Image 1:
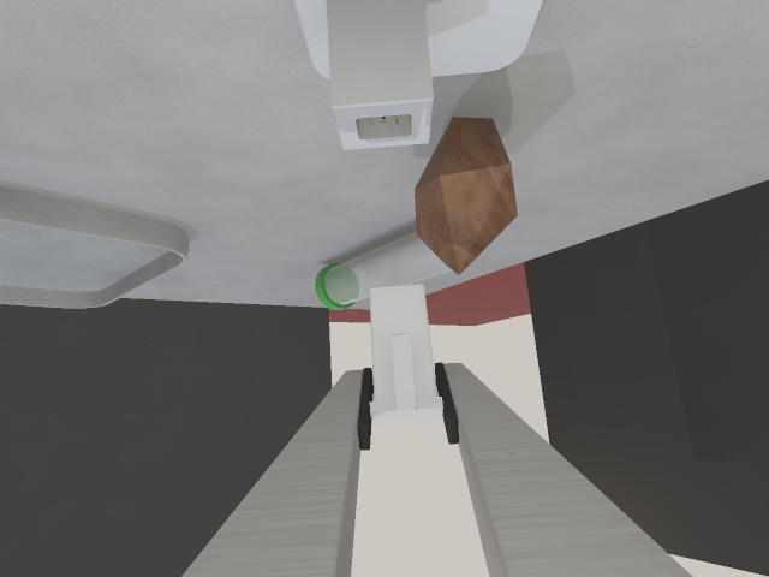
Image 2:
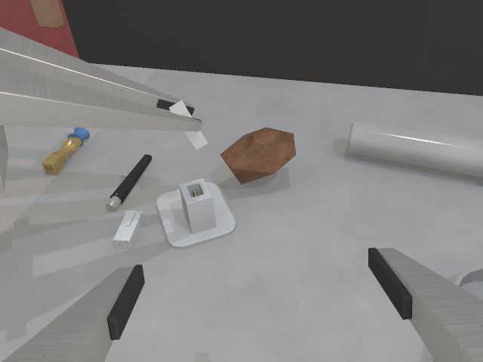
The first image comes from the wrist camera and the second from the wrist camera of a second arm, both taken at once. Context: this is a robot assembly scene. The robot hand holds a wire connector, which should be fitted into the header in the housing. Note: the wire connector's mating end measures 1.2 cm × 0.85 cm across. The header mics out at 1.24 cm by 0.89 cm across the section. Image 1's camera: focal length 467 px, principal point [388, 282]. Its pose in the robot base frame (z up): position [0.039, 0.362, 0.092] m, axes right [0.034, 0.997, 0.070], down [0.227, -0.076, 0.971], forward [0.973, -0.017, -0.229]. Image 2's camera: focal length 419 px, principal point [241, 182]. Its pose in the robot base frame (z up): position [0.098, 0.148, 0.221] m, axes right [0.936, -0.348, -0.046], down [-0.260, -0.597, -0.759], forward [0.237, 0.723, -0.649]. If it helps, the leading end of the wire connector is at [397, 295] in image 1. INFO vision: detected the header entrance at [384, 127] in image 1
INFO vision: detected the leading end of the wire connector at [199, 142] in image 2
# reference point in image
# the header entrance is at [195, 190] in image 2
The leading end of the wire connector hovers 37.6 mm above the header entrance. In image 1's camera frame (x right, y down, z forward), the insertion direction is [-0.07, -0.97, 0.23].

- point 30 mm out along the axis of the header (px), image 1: [394, 253]
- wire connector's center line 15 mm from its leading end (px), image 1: [402, 356]
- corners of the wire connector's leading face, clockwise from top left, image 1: [369, 287], [424, 282], [423, 303], [372, 307]
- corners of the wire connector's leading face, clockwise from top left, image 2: [191, 140], [202, 133], [208, 143], [196, 150]
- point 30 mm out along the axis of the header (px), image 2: [189, 154]
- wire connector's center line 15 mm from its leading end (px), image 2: [188, 125]
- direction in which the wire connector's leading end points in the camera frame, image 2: [0.38, 0.62, 0.69]
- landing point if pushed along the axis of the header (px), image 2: [205, 187]
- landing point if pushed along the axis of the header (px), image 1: [385, 144]

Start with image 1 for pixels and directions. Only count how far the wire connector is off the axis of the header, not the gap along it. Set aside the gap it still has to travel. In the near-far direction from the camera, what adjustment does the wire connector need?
Move it nearer the camera.

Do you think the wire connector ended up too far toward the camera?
No

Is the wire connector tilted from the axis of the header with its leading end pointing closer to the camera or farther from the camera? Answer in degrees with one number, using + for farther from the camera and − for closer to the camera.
21

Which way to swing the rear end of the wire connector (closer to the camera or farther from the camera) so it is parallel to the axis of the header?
farther

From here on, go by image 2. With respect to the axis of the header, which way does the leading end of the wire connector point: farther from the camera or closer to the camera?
farther

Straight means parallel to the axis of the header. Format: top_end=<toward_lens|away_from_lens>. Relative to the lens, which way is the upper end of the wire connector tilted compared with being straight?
top_end=toward_lens
